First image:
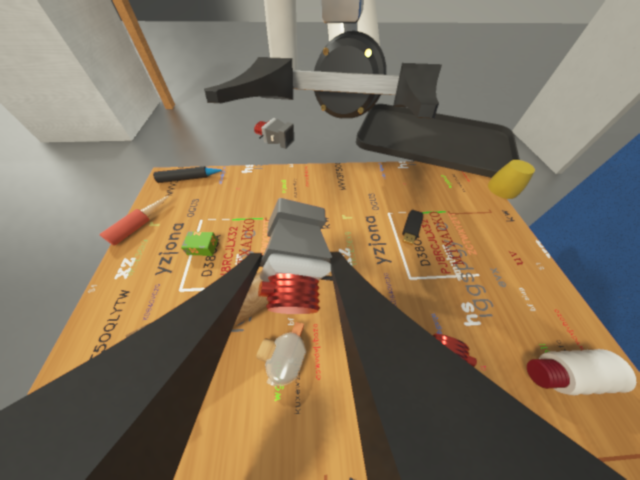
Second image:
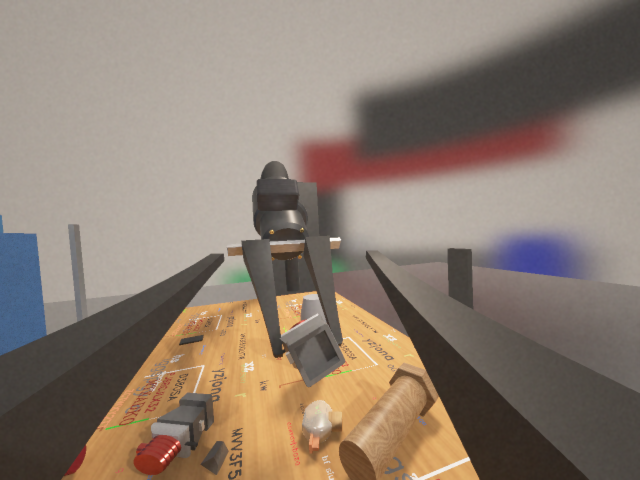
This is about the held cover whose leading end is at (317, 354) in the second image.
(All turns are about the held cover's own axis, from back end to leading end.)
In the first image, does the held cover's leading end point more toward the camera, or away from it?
away

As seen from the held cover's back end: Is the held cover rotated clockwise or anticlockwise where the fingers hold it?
clockwise
